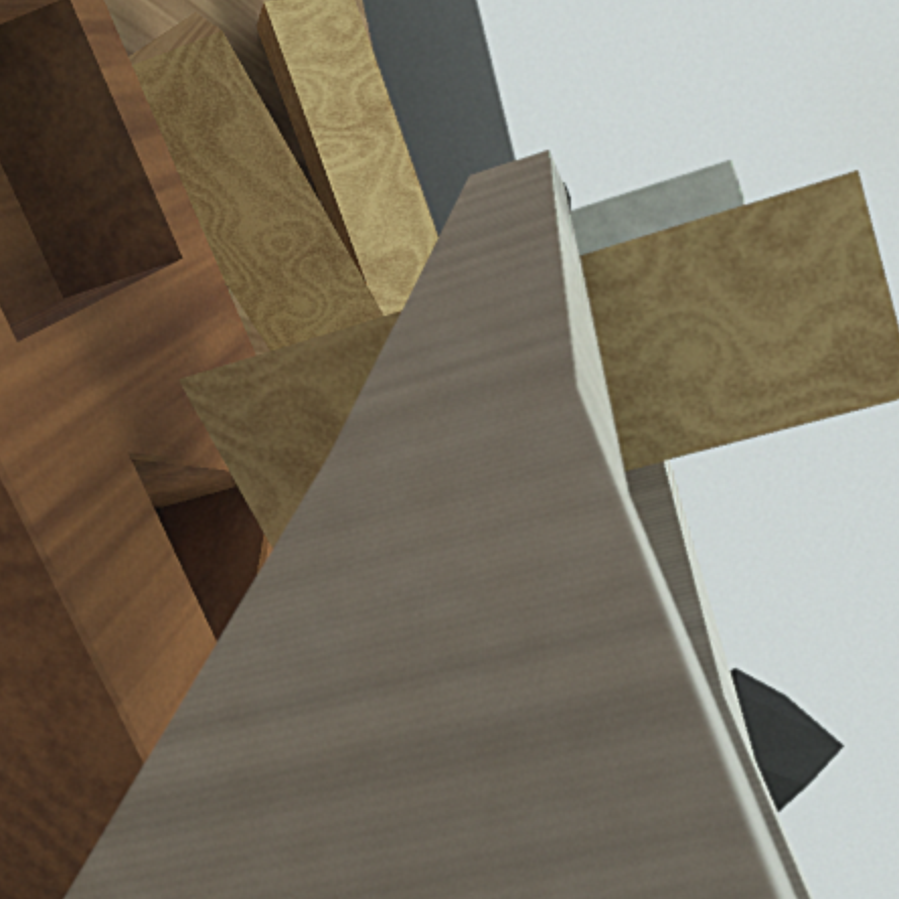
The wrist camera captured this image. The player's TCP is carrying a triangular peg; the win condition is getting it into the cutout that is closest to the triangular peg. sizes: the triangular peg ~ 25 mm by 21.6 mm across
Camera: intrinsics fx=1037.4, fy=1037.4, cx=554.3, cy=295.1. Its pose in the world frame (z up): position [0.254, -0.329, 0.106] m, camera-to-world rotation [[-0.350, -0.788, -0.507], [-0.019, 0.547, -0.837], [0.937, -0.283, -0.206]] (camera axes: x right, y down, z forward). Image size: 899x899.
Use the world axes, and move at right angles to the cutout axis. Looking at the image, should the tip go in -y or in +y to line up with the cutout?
+y
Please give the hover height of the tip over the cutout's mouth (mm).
10.1
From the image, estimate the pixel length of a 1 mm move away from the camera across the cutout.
4.6
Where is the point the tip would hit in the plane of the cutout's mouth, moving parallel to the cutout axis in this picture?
(179, 461)
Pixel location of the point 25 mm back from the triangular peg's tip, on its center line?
(448, 383)
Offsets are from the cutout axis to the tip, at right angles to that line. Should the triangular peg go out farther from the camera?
Yes
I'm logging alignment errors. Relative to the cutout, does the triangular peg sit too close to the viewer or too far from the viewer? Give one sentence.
It sits too close to the viewer.
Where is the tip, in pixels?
(253, 439)
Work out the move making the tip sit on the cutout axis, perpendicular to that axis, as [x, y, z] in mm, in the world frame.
[-11.3, 2.1, 0.0]
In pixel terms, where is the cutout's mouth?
(222, 537)
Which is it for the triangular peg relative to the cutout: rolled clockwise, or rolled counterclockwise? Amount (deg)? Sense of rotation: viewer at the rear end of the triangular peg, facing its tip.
8.4° counterclockwise
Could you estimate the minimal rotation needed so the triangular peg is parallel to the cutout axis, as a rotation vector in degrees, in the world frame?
[0, 0, 0]
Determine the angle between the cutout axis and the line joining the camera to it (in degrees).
57.9
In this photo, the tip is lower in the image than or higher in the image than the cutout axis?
higher
